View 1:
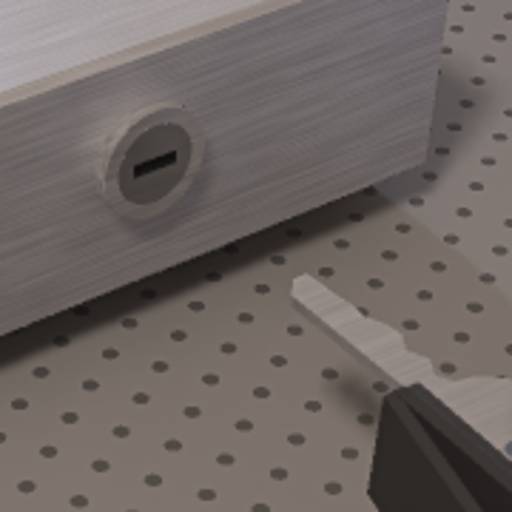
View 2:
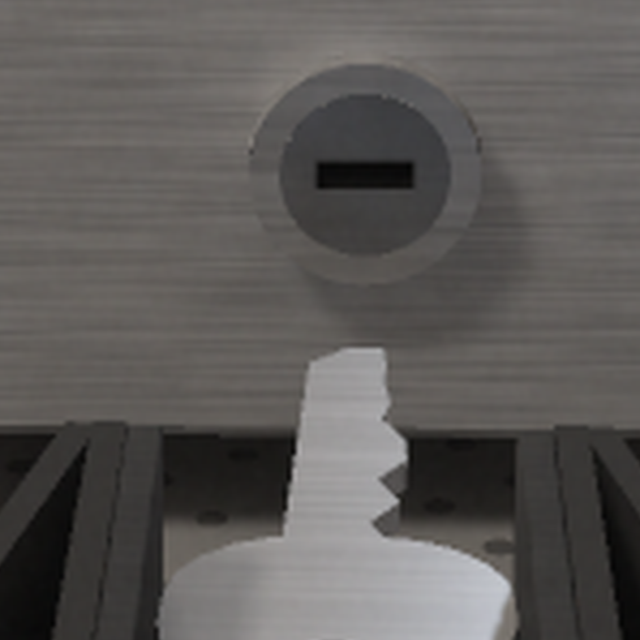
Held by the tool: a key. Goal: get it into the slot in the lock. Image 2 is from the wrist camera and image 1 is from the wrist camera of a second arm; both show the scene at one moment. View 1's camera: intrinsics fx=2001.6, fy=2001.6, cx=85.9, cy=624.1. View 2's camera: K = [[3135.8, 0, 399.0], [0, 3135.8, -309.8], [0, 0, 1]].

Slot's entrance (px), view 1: (155, 164)
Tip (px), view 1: (299, 281)
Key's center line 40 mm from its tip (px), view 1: (487, 432)
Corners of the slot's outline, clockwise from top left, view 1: (133, 165), (176, 149), (176, 162), (133, 178)
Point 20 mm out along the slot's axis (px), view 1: (236, 230)
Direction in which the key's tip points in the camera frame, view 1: [-0.52, -0.58, 0.63]
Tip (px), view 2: (366, 360)
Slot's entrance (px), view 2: (365, 175)
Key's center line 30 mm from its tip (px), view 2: (346, 553)
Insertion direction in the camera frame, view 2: [-0.01, -0.21, 0.98]
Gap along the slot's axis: 34.6 mm
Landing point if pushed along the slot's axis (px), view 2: (365, 173)
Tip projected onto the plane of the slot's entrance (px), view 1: (155, 163)

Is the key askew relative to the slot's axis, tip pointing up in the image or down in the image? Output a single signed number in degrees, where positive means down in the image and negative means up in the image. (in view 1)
0

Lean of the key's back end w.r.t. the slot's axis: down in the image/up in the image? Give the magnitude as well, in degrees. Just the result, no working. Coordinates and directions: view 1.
0 deg

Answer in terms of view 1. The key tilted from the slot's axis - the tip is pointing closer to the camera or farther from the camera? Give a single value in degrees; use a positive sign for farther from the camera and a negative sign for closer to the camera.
4

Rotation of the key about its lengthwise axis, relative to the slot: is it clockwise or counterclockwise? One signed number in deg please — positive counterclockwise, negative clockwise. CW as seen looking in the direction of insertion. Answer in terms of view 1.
0
